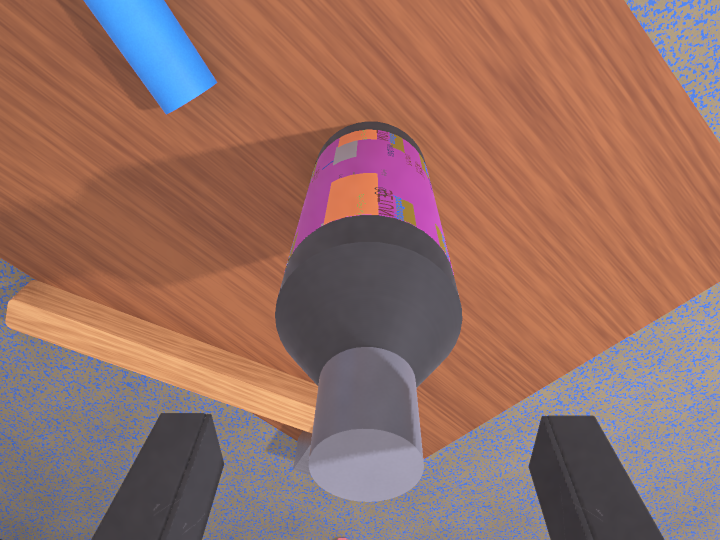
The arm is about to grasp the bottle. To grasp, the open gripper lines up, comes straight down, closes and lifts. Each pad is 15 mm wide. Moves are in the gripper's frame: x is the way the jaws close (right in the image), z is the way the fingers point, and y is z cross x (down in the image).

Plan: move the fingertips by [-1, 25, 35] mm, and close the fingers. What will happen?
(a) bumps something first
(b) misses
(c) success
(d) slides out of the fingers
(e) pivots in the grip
c

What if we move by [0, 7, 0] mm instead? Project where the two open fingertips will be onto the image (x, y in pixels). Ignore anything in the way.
[224, 462] and [528, 464]

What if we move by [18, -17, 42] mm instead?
[320, 260] and [571, 259]

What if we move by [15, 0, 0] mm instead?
[291, 439] and [610, 442]
